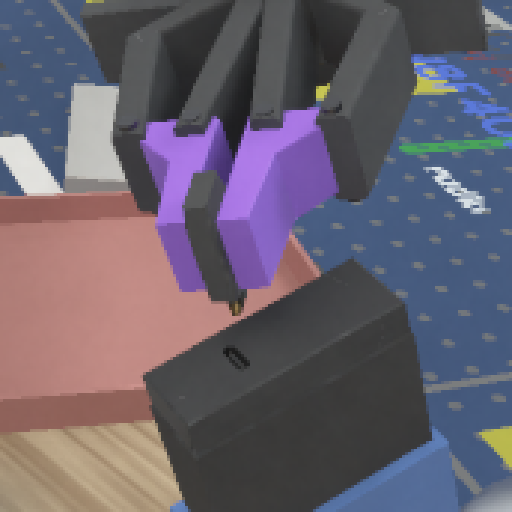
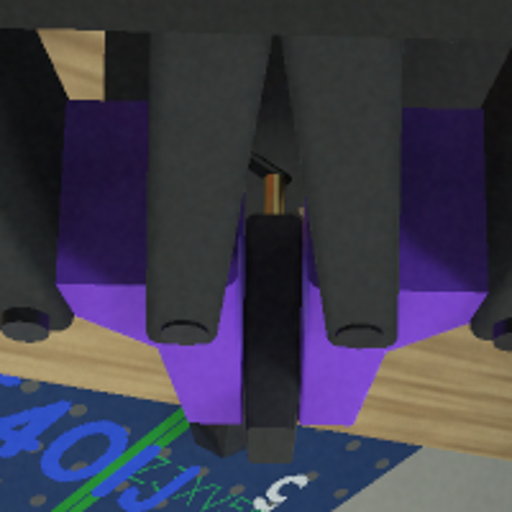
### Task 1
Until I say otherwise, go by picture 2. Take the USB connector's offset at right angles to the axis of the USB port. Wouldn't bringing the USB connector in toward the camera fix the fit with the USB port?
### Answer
No
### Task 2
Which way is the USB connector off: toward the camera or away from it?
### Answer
Toward the camera, 8.2 mm.
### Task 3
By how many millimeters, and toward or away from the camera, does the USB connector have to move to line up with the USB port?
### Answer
8.2 mm away from the camera.
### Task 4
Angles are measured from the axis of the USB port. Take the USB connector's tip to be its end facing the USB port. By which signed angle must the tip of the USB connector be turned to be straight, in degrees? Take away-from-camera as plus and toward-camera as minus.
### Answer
+2°
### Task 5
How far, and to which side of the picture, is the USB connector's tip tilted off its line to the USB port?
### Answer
2° to the right
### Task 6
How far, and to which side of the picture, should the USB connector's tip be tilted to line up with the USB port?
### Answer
2° to the left
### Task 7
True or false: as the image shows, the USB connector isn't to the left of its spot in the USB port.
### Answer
True
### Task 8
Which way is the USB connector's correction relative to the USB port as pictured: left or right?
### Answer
Left
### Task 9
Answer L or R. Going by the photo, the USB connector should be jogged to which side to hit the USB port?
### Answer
L
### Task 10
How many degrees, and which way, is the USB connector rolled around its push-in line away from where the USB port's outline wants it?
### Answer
42° clockwise.
